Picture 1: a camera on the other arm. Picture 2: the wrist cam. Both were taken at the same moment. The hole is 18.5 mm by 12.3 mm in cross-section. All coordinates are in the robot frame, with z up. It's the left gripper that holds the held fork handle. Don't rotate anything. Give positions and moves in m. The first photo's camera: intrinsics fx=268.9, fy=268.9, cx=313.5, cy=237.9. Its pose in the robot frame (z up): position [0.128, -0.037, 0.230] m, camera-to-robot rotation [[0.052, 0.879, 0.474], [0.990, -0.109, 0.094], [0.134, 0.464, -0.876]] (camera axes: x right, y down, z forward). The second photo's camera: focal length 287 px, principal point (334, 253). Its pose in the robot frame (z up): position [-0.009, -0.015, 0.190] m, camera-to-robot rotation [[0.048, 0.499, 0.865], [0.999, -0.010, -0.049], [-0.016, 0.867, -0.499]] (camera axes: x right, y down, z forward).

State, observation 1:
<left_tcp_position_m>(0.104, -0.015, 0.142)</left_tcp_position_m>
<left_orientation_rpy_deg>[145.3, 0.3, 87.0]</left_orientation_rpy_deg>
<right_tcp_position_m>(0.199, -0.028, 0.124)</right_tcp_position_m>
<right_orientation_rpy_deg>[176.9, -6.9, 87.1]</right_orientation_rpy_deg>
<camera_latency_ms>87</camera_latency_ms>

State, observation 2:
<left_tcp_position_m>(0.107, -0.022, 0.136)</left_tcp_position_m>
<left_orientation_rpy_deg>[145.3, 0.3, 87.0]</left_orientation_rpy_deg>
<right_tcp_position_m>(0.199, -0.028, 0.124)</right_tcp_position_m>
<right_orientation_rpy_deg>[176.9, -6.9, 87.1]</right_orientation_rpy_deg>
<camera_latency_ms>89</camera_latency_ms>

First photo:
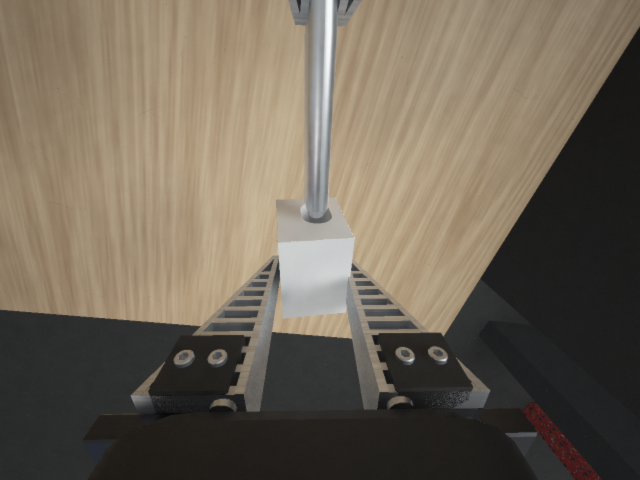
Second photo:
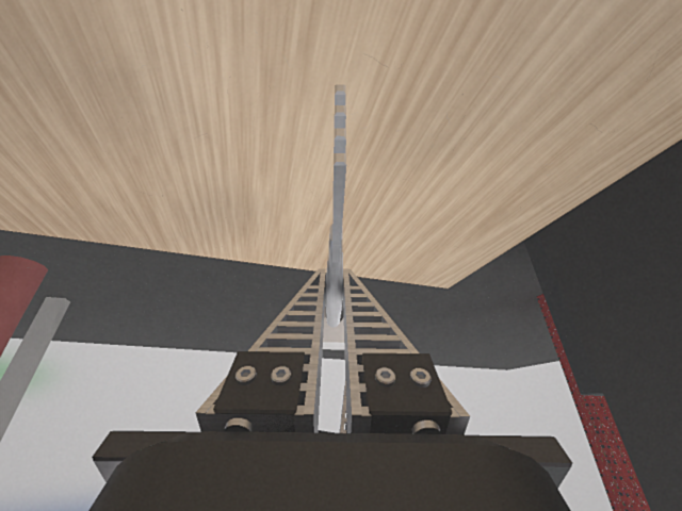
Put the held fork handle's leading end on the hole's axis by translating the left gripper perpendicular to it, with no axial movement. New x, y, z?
(0.107, -0.021, 0.130)
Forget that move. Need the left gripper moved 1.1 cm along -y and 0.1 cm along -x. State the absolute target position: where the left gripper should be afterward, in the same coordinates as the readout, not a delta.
(0.106, -0.033, 0.136)
